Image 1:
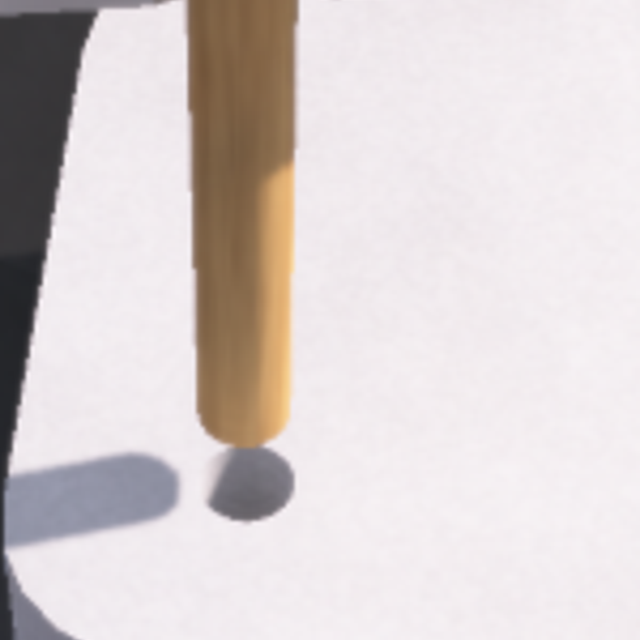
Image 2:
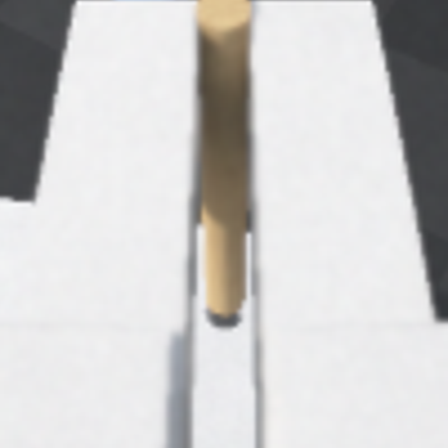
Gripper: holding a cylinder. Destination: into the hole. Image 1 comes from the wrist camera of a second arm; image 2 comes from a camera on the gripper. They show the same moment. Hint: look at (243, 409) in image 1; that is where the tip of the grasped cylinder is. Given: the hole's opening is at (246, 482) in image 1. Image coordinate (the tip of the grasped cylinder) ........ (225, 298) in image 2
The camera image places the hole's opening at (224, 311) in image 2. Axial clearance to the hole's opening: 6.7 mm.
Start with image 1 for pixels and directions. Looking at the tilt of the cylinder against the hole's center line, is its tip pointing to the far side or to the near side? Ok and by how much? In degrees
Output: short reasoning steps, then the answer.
If it were straight, the cylinder would be seen about 39° from end-on
It's seen about 36° from end-on
Its top leans 39 - 36 = 3° to the near side, so its tip points to the far side
Final answer: Far side, 3 deg
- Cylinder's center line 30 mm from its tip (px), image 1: (242, 99)
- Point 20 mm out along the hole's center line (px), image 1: (244, 282)
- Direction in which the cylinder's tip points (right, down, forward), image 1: [0.05, 0.44, 0.90]
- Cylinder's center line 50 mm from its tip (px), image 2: (224, 82)
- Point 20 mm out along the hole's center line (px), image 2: (224, 251)
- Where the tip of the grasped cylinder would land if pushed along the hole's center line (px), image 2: (225, 316)
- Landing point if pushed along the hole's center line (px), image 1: (244, 472)
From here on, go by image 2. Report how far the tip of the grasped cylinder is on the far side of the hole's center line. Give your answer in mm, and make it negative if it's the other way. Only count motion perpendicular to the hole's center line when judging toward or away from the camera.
-0.9
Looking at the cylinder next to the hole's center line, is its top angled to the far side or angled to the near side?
Far side
